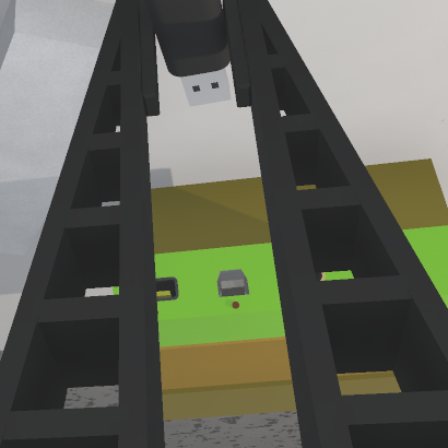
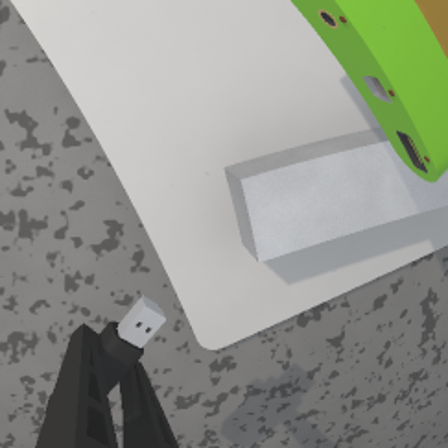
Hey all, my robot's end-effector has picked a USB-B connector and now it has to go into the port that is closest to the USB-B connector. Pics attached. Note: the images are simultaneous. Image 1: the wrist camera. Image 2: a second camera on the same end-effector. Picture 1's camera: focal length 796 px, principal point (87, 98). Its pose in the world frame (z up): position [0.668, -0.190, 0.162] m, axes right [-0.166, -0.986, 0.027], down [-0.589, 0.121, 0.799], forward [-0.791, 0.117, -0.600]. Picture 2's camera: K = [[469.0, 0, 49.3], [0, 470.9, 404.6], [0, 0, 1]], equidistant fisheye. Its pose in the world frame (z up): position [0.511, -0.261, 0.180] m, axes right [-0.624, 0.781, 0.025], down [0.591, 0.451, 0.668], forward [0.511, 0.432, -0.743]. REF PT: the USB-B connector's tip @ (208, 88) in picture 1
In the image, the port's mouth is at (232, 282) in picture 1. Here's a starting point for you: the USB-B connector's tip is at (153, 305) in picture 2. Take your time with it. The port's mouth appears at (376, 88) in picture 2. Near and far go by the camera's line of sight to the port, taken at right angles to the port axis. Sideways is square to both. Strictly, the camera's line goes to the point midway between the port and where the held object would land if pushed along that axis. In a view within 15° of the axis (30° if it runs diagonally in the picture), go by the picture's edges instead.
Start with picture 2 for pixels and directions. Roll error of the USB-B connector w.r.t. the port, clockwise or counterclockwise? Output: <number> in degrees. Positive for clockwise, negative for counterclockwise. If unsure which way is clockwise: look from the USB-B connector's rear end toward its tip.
2
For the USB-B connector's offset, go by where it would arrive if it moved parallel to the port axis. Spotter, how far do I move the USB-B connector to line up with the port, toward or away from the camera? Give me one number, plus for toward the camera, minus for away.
+3.0 mm
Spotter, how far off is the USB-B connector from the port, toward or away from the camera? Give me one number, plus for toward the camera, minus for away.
-3.0 mm
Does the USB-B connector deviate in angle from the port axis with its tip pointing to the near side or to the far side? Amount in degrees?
near side, 3 deg
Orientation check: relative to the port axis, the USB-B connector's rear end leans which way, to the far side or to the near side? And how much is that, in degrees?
far side, 3 deg
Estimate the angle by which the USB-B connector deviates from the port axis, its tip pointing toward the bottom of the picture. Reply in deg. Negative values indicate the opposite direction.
-6
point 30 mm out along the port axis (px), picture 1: (229, 234)
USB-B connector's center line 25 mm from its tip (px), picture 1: (185, 5)
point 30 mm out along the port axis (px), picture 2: (304, 156)
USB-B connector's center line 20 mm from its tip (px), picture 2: (111, 355)
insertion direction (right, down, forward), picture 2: [0.62, -0.59, -0.51]
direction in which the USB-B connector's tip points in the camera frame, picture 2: [0.53, -0.64, -0.55]
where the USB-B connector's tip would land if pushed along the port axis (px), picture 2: (375, 94)
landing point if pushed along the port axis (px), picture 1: (223, 276)
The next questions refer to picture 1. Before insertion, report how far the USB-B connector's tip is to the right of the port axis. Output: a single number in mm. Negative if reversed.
-2.5
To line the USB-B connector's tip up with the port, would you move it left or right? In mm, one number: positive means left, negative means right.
-2.5
